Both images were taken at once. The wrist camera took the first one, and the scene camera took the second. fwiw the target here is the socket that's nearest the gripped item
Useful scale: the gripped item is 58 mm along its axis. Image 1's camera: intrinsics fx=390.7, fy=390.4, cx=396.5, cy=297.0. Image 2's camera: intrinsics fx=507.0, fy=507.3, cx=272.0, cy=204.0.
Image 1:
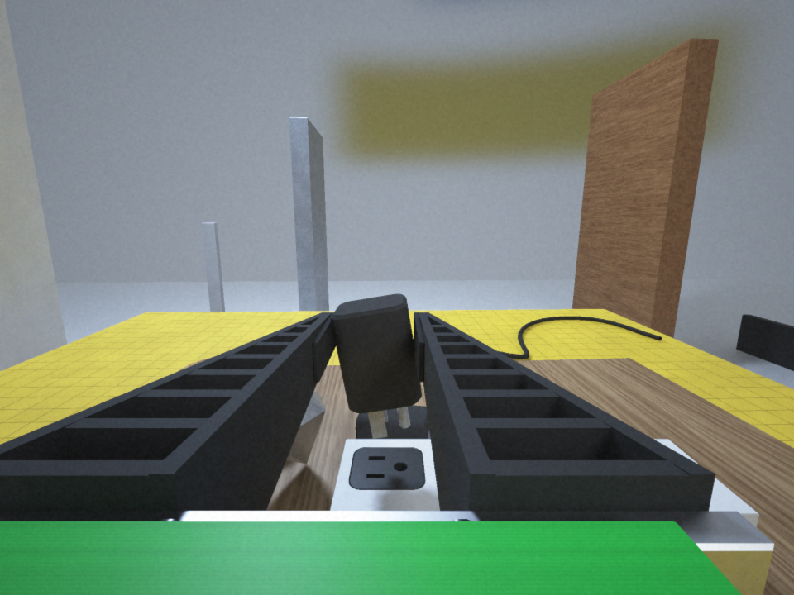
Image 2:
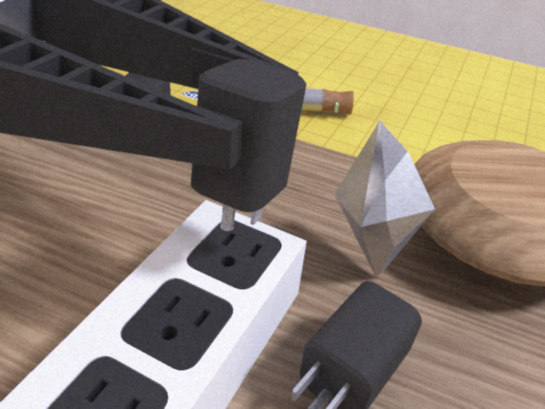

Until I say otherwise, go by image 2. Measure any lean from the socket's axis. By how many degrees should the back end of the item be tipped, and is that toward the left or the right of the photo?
5.1°, toward the left.
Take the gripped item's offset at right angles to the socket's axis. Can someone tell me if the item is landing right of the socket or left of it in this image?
It's landing left of it.
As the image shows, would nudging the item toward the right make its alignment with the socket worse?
No
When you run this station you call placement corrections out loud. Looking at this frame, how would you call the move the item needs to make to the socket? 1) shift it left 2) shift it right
2
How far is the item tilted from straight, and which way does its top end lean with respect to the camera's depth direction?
8.0 degrees, top end away from the camera
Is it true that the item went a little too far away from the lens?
No
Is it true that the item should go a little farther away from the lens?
Yes
